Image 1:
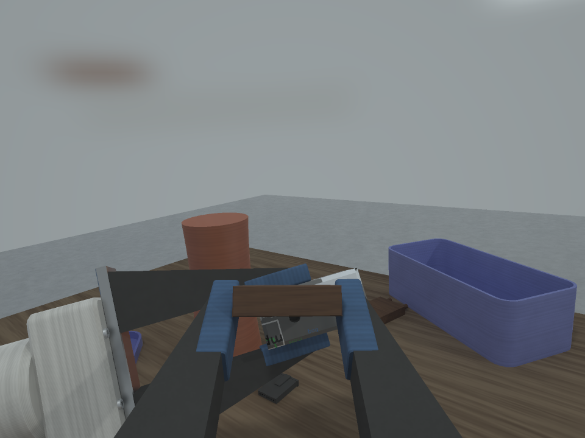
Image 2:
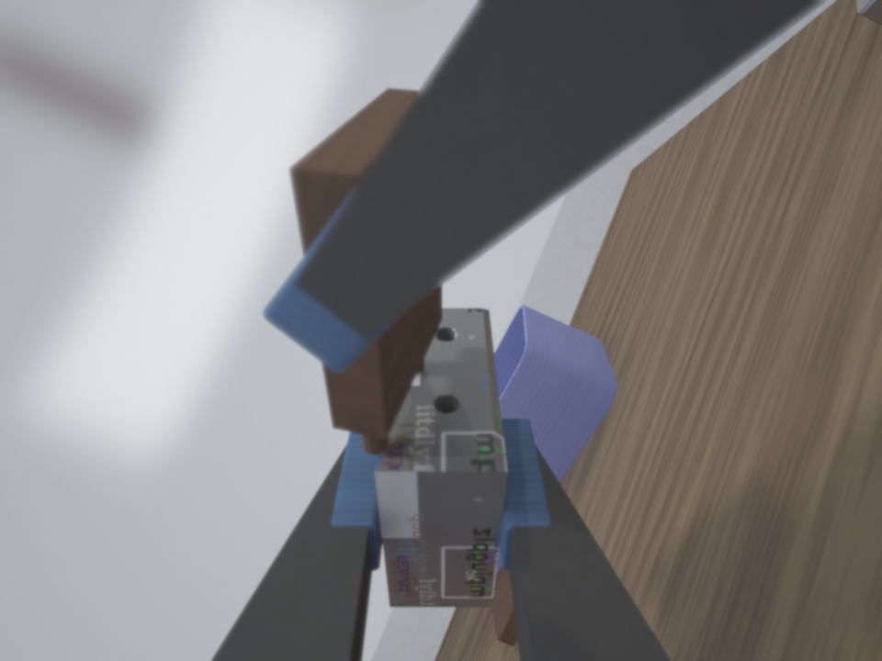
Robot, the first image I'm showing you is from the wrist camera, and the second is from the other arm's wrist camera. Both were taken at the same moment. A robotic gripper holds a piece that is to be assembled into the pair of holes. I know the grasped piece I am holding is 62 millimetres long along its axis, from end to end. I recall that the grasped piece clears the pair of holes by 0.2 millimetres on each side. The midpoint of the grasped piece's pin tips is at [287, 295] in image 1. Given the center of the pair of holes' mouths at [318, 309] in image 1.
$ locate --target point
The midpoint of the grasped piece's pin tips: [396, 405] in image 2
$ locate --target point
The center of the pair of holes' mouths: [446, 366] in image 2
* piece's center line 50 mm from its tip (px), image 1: [287, 299]
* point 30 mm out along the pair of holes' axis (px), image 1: [323, 314]
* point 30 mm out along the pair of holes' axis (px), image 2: [447, 257]
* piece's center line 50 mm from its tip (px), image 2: [381, 193]
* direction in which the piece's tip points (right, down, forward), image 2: [0.00, 0.79, 0.62]
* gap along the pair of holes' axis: 0.1 mm
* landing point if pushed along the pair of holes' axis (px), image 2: [396, 405]
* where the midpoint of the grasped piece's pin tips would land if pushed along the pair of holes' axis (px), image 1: [287, 295]
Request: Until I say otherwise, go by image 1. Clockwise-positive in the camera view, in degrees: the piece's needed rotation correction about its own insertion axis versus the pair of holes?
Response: -16°
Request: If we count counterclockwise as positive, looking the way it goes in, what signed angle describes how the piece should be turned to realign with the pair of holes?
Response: 16°
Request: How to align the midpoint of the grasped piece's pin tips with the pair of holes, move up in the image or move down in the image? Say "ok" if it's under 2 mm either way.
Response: down
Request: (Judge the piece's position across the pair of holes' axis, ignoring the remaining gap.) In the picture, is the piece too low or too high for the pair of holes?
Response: It's too high in the picture.
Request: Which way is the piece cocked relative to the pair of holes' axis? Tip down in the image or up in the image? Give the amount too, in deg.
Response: 0 degrees
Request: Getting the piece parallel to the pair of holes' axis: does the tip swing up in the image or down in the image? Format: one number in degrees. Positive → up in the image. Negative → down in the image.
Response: 0
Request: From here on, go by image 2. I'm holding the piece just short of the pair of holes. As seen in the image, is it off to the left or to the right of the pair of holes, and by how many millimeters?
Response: To the left, 11.7 mm
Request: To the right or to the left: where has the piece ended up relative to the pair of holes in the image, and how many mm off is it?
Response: To the left, 11.7 mm
